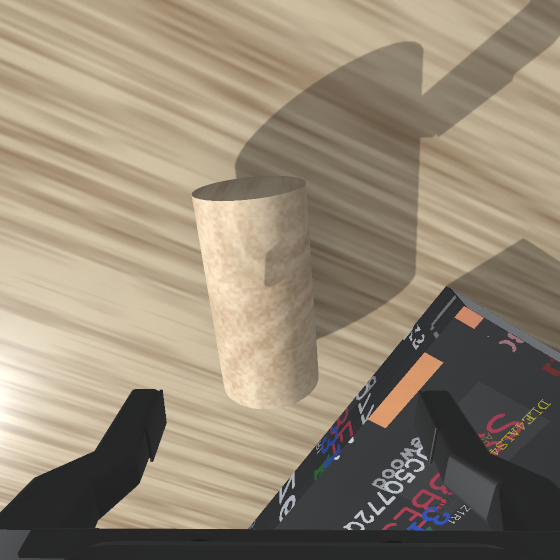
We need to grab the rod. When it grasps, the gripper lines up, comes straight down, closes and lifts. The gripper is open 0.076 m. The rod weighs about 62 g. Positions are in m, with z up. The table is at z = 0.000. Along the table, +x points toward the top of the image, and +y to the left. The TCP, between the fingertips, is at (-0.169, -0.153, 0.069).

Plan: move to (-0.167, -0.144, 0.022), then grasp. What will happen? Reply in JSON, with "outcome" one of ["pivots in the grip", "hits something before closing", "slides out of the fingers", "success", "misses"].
{"outcome": "success"}

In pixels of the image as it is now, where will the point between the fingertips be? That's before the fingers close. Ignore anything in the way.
(266, 327)

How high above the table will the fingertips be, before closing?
0.022 m
